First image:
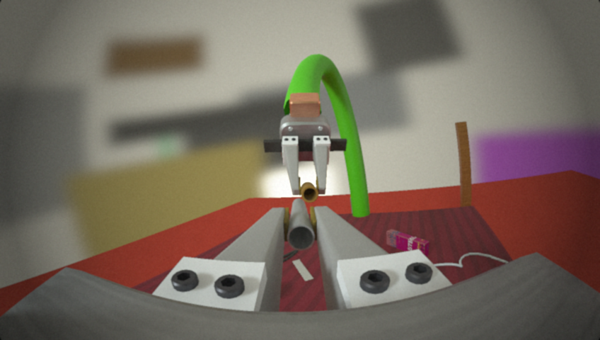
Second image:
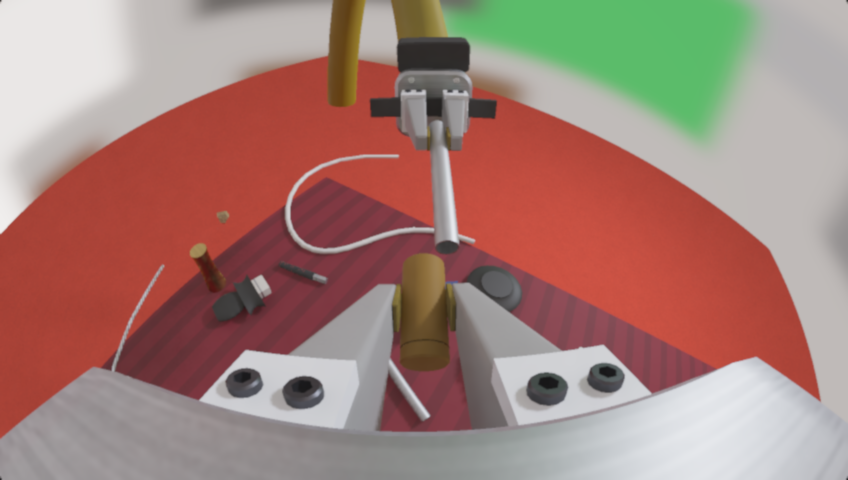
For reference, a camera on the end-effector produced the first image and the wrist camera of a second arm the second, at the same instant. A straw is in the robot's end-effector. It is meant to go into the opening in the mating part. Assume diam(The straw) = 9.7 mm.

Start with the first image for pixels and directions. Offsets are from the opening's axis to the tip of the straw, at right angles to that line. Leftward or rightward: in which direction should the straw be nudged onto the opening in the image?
Rightward

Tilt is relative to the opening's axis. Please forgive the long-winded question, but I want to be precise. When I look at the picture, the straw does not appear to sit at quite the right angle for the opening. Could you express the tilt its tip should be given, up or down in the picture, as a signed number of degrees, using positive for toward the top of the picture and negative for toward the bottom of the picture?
+4°

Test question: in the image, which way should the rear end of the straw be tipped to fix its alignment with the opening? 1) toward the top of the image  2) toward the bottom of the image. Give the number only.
2

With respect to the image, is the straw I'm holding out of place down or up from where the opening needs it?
down
